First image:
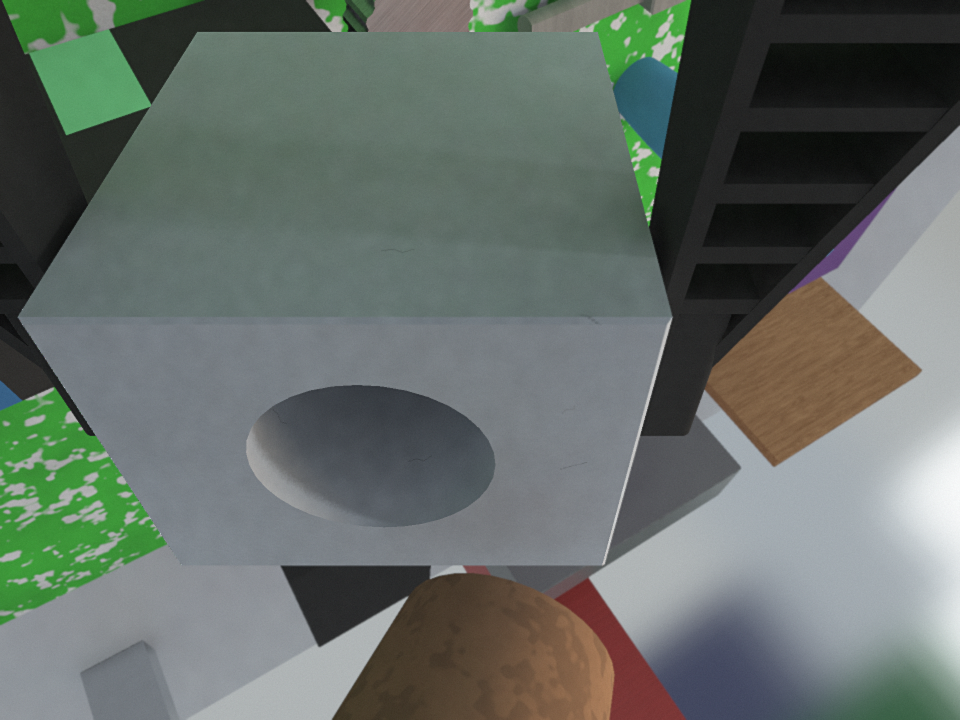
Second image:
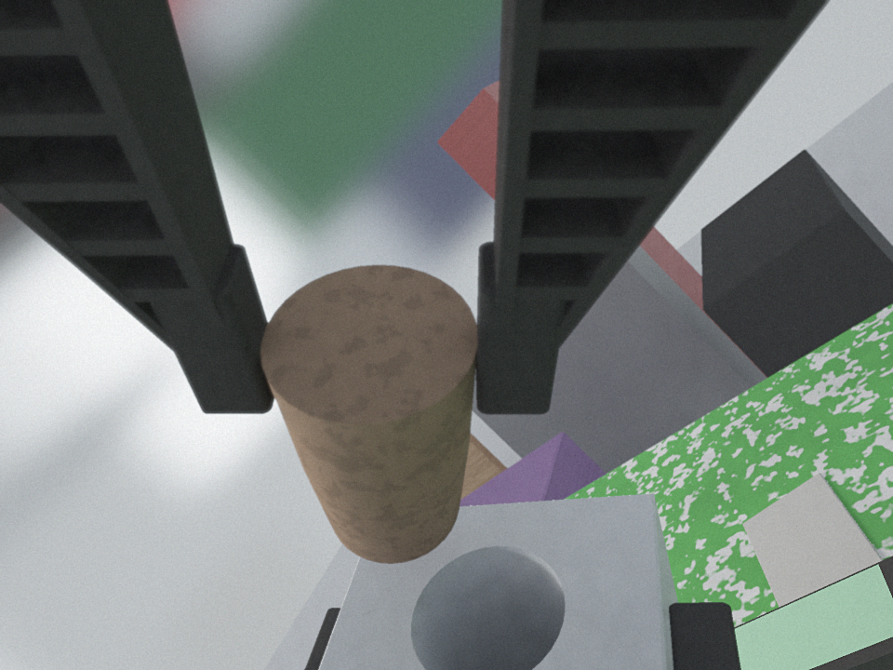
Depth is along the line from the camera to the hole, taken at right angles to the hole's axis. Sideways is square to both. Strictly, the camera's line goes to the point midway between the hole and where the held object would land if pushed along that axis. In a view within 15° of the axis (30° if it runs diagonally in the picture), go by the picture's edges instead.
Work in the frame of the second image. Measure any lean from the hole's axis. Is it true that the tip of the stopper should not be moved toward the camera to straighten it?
No
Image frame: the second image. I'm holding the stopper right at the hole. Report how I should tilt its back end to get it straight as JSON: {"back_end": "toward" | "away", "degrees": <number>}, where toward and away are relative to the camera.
{"back_end": "away", "degrees": 21}
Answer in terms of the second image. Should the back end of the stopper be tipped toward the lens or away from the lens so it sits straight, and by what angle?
Away from the lens, 21°
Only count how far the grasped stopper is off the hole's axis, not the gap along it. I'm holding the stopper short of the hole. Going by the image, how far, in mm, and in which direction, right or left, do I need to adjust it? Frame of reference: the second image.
6.1 mm, right
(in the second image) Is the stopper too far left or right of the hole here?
left
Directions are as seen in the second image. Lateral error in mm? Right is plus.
-6.1 mm
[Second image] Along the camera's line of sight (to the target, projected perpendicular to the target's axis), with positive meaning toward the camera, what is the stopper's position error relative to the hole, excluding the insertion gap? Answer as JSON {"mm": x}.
{"mm": -17.8}
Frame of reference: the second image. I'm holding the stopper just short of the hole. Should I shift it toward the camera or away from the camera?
I should shift it toward the camera.
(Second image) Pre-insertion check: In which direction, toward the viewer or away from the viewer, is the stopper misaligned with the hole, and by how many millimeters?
Away from the viewer, 17.8 mm
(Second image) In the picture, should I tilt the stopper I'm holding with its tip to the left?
No
